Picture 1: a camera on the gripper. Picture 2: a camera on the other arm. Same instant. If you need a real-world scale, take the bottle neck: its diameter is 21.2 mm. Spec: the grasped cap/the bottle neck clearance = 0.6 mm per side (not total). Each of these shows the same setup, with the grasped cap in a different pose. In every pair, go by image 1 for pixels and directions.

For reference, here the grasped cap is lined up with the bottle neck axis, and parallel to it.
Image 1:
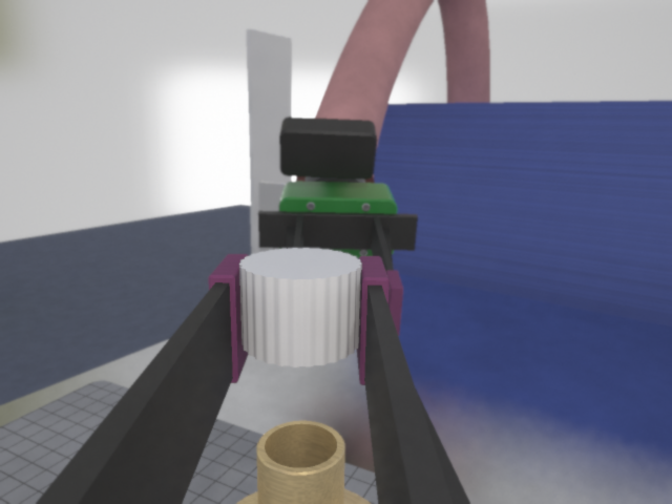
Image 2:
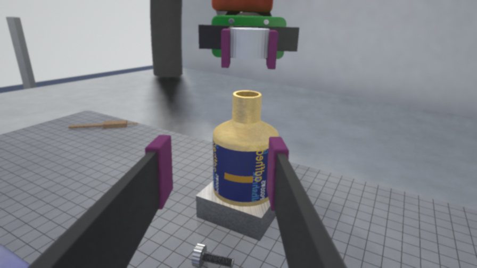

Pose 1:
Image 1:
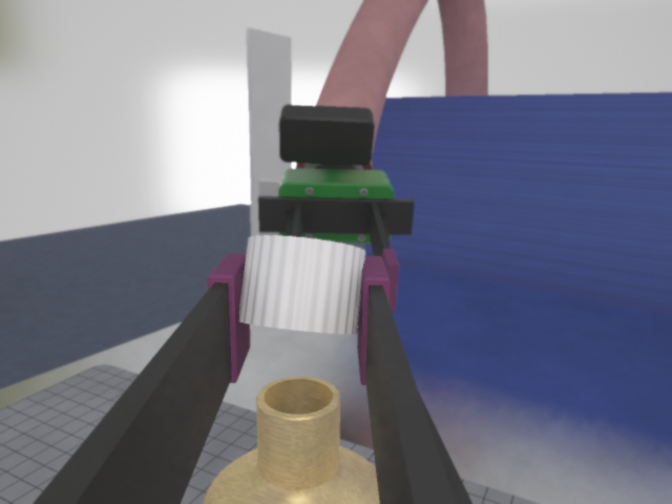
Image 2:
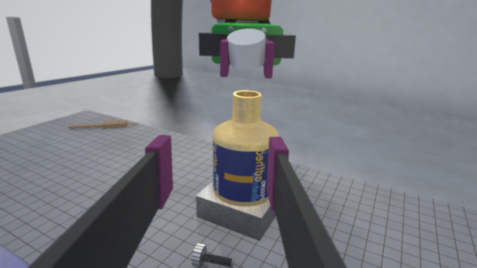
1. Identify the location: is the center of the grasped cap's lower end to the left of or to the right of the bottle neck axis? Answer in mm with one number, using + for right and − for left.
-0.2
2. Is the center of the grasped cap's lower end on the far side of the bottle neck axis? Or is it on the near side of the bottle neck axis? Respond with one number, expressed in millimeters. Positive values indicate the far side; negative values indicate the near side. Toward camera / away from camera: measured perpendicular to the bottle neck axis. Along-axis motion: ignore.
-10.0
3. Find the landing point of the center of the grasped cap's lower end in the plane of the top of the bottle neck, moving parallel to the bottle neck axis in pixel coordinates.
(297,417)
